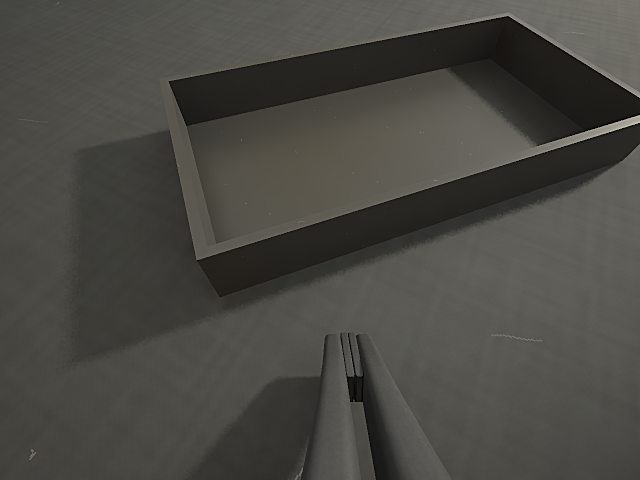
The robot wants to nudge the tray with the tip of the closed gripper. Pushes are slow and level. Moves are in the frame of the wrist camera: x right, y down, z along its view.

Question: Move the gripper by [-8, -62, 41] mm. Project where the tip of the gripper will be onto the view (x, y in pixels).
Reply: [322, 179]

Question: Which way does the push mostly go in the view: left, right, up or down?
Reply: up

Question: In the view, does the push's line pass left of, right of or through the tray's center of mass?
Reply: Left of it

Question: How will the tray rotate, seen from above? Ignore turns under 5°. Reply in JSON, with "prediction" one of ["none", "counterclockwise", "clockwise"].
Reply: {"prediction": "clockwise"}
